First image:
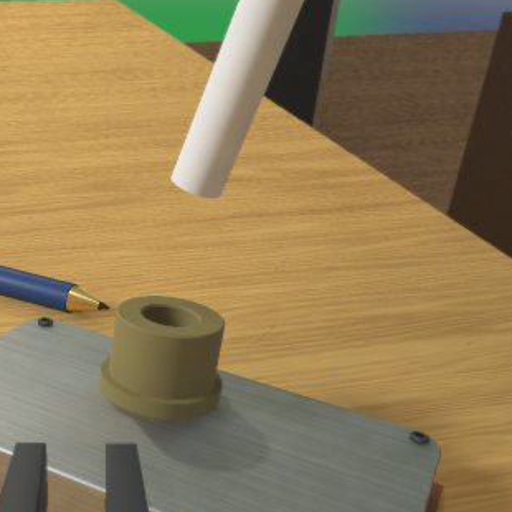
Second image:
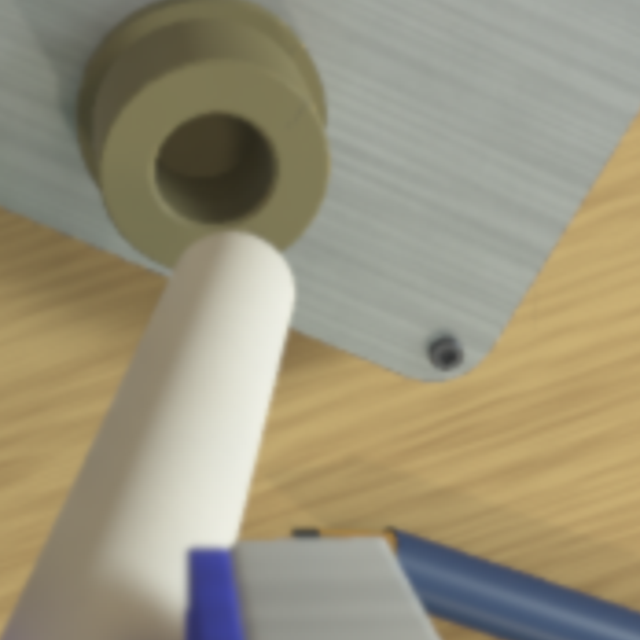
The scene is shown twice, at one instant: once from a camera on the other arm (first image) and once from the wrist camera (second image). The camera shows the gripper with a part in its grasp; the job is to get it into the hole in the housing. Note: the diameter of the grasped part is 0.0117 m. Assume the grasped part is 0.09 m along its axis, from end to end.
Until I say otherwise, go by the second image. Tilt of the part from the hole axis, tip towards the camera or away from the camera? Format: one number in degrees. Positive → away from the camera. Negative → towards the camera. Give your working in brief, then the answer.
Tip at [232, 290]
50 mm back along its center line: [155, 507]
If it were straight, that would be at [308, 598]
The difference has a component of 109.5 px towards the camera
At about 12.21 px/mm, that's 109.5 / 12.21 = 9.0 mm
Its tail end leans asin(9.0 / 50) = 10° that way, so its tip points away from the camera
Final answer: 10
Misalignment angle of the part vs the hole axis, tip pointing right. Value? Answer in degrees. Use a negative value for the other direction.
10
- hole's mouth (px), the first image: [170, 314]
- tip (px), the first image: [196, 186]
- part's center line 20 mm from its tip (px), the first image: [231, 99]
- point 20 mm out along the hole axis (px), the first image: [182, 233]
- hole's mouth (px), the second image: [214, 171]
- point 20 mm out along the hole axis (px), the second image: [233, 243]
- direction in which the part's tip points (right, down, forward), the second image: [0.23, -0.24, 0.94]
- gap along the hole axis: 31.1 mm
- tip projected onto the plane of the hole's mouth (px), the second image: [202, 171]
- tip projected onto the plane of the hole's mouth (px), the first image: [175, 315]
